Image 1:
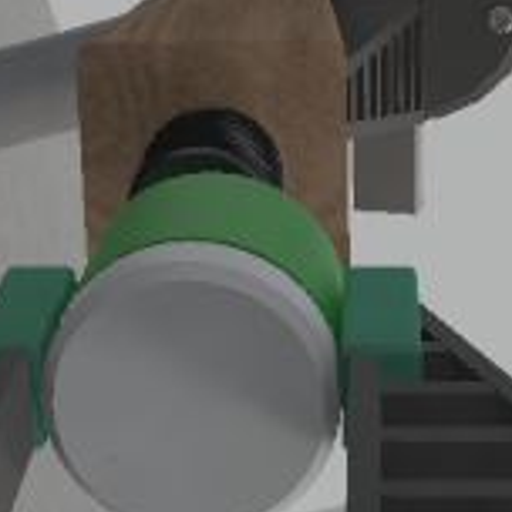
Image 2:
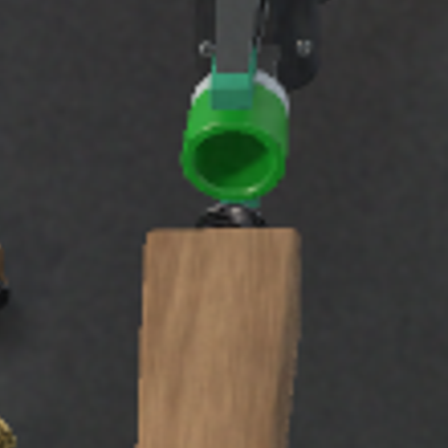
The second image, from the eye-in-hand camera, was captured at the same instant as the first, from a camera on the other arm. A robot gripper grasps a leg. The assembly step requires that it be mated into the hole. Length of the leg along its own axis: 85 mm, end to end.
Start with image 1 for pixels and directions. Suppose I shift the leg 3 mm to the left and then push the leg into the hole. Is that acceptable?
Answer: No. That move goes the wrong way. Shift the leg 3 mm to the right. Then slide it straight in.
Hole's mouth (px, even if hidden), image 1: (215, 293)
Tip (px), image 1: (199, 220)
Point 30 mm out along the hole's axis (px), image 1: (239, 191)
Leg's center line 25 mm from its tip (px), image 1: (220, 147)
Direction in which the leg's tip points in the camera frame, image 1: [-0.08, 0.26, -0.96]
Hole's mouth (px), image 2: (233, 163)
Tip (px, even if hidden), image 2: (231, 228)
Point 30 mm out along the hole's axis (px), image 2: (223, 253)
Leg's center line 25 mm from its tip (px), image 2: (223, 312)
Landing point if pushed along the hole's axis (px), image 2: (236, 174)
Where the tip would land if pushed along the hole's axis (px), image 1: (180, 287)
